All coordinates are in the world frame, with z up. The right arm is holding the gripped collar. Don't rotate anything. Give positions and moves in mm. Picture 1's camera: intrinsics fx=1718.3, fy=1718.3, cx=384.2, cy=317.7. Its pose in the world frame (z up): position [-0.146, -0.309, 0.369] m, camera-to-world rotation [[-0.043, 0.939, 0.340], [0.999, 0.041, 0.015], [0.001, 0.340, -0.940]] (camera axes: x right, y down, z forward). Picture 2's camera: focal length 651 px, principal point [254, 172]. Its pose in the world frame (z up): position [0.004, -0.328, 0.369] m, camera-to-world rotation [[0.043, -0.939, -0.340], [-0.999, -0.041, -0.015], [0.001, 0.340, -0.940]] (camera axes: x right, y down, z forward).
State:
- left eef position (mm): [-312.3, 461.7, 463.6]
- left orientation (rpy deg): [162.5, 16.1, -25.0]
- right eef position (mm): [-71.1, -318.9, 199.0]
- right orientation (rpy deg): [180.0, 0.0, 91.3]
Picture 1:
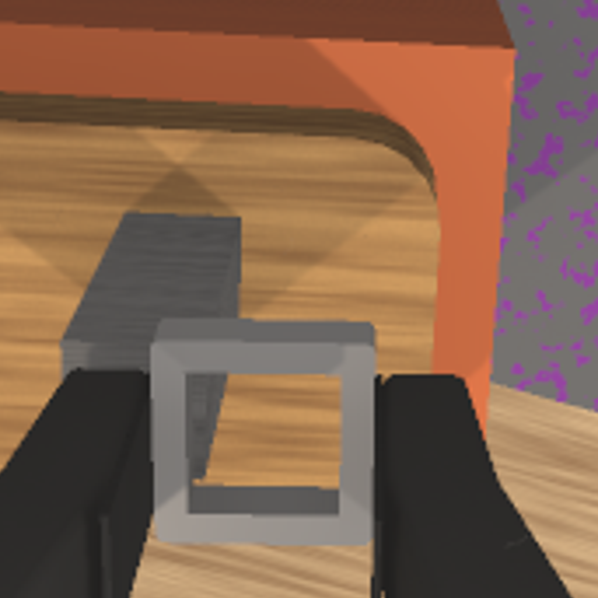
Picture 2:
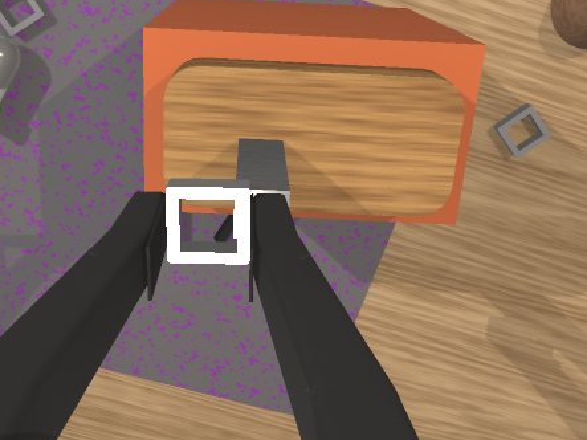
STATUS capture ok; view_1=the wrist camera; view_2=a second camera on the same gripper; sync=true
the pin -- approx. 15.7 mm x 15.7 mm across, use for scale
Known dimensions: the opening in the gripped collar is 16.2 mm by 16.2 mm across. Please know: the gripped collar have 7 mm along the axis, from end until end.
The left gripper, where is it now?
[-312.3, 461.7, 463.6]
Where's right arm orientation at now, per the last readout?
[180.0, 0.0, 91.3]
